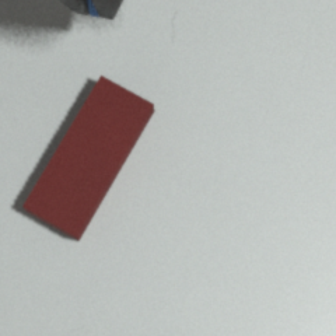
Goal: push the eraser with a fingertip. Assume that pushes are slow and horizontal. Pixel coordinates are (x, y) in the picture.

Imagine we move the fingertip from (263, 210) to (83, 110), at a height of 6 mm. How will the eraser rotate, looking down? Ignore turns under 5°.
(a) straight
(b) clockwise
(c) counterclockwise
c
